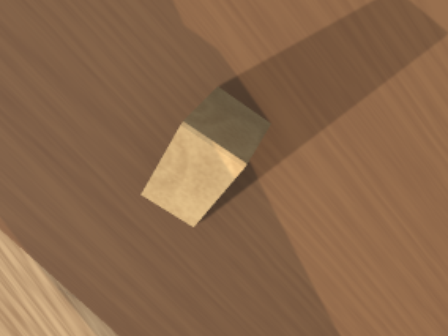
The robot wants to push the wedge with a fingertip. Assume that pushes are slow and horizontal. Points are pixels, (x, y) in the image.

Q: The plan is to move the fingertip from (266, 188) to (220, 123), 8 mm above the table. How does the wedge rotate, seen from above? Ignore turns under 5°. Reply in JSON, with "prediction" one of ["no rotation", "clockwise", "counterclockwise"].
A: {"prediction": "counterclockwise"}
